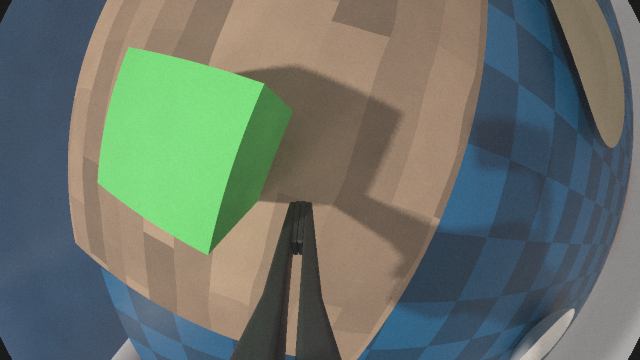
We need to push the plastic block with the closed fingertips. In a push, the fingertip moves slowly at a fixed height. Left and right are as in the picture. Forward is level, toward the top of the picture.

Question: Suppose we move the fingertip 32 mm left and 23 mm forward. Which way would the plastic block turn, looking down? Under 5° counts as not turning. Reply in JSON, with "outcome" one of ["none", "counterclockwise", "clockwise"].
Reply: {"outcome": "none"}
